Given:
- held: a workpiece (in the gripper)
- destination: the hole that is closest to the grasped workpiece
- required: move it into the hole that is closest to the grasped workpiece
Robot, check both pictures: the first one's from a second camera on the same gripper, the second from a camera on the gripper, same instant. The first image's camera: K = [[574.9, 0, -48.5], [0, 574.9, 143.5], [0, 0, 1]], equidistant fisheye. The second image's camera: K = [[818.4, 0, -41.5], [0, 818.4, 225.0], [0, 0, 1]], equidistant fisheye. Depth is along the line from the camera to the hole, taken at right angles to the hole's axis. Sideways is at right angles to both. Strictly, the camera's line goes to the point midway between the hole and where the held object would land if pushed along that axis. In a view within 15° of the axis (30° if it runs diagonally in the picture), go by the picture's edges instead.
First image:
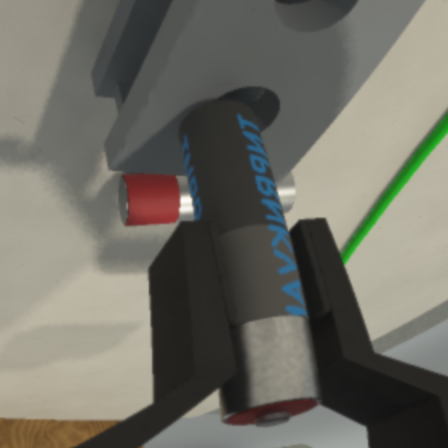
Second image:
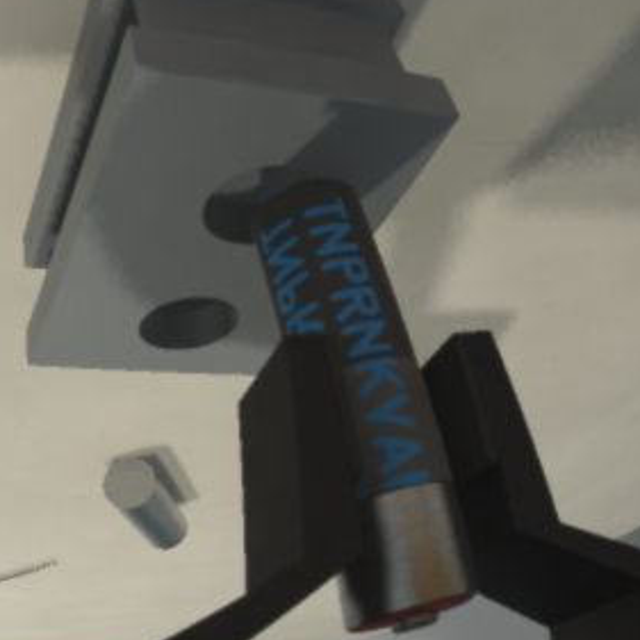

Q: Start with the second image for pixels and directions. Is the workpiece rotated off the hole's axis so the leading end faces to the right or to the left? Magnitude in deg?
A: left, 2 degrees
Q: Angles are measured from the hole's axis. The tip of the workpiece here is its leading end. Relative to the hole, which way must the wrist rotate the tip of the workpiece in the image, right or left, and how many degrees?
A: Right, 2 degrees
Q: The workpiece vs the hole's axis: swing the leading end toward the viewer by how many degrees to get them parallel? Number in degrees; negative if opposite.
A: -2
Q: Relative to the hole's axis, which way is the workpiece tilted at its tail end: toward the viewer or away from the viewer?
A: away
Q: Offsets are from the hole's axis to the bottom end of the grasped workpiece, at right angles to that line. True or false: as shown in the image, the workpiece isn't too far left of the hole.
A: True
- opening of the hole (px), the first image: [240, 116]
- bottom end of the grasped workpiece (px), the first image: [216, 126]
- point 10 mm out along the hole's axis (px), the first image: [256, 161]
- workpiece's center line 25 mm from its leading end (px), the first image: [246, 253]
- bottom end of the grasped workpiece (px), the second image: [304, 213]
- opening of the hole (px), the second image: [262, 207]
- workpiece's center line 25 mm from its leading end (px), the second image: [361, 394]
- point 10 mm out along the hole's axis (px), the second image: [279, 273]
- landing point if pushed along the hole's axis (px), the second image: [301, 202]
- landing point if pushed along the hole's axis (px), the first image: [214, 118]
